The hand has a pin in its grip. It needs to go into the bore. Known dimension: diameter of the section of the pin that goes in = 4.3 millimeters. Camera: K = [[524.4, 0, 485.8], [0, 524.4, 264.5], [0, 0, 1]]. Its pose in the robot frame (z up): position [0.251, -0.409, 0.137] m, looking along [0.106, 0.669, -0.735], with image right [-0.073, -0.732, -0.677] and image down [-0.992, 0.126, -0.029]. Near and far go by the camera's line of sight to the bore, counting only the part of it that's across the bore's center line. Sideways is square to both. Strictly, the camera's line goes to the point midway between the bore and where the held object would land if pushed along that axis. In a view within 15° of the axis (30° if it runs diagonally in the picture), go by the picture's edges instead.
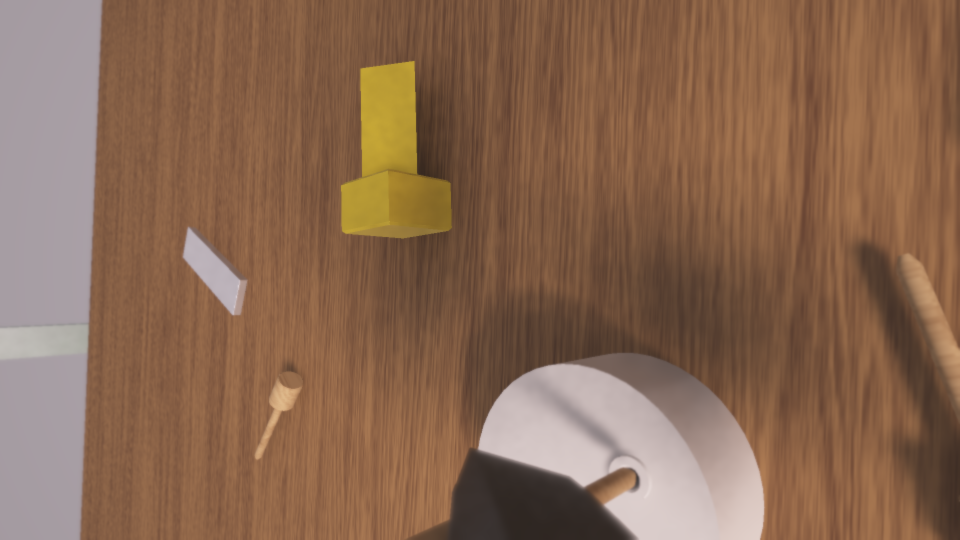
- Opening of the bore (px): (628, 478)
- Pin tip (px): (631, 474)
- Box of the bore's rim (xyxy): [618, 467, 638, 490]
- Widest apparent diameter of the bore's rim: 25 px
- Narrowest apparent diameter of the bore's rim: 19 px
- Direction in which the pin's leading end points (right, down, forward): [0.68, 0.03, 0.74]
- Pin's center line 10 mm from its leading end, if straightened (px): (607, 488)
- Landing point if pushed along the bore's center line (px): (640, 469)

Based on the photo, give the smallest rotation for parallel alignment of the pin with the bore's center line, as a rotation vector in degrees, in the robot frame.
[0, 0, 0]

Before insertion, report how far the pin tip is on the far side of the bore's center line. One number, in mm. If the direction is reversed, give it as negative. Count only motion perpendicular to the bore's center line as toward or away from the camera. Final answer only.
-4.0

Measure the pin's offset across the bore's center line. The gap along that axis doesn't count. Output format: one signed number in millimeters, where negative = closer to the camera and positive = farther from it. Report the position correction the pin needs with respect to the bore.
4.0

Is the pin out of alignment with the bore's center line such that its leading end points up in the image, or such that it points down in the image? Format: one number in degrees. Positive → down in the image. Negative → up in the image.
0

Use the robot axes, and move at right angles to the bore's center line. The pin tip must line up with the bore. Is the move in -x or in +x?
-x

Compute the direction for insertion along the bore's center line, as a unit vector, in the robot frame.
[0.00, 0.00, -1.00]

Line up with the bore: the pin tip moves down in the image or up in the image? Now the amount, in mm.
Down, 0.4 mm
